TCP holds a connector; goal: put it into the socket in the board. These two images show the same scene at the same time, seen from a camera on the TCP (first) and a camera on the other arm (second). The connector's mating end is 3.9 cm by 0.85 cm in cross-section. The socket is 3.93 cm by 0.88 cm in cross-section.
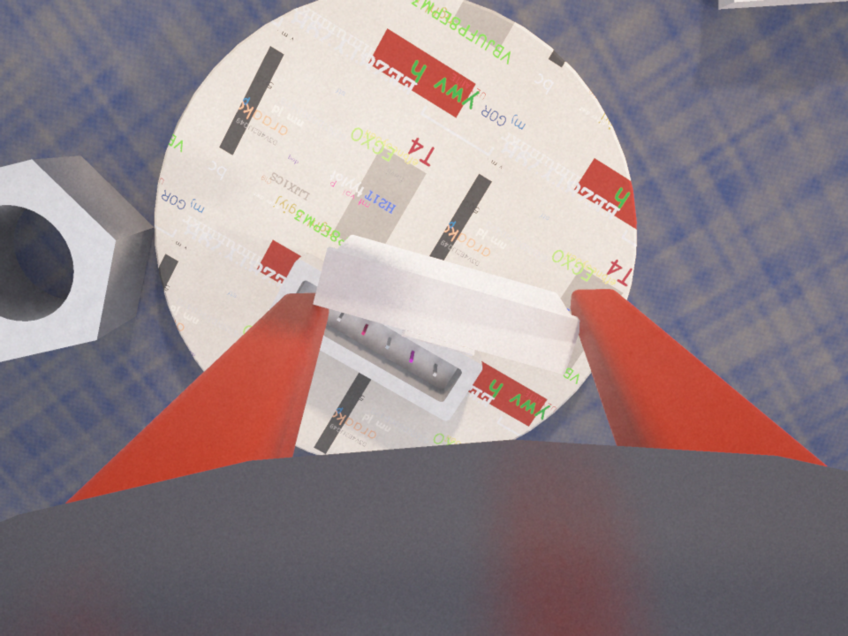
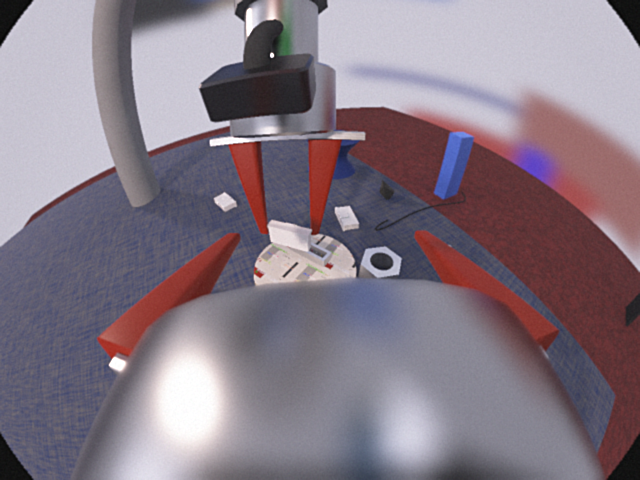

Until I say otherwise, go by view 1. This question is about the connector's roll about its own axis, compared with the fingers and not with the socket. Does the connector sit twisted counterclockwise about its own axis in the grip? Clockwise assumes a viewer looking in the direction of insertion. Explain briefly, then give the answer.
Across its leading end, its midline runs from [343, 256] to [551, 315]
Square in the fingers, that would run from [340, 286] to [556, 284]
So it's rolled about 17° clockwise
Final answer: no
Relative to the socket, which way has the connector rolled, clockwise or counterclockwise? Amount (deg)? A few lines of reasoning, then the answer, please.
Across its leading end, its midline runs from [343, 256] to [551, 315]
Matched to the socket, that would run from [354, 230] to [539, 339]
So it's rolled about 15° counterclockwise
Final answer: counterclockwise, 15°
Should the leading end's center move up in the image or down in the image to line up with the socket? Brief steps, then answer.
Leading end at [448, 285], socket at [374, 342]
Gap along the axis ≈ 20.5 mm
Pushed straight in, it lands at [448, 265]
Its miss has a component of 77.8 px up in the image
Scale that way ≈ 4.61 px/mm
Offset = 77.8 / 4.61 = 16.9 mm
Final answer: down
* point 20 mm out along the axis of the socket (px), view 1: [364, 372]
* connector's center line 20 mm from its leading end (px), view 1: [447, 312]
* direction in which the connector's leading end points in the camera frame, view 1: [0.04, -0.24, 0.97]
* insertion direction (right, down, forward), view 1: [0.03, -0.25, 0.97]
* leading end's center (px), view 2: [290, 243]
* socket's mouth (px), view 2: [309, 247]
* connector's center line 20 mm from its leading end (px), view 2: [288, 227]
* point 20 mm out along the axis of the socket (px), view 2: [309, 233]
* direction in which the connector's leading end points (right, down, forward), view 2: [0.00, 0.73, 0.69]
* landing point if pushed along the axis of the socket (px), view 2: [292, 258]
